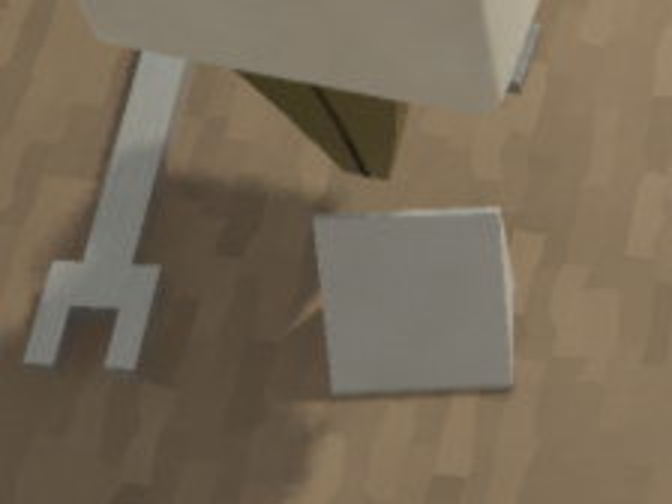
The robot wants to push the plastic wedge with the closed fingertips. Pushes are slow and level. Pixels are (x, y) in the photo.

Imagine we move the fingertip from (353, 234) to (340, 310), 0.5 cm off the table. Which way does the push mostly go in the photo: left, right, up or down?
down

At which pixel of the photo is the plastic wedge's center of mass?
(419, 297)

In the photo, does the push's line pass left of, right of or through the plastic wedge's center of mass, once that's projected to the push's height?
Left of it

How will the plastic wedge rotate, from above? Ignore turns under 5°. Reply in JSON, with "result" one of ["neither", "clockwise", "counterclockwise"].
{"result": "counterclockwise"}
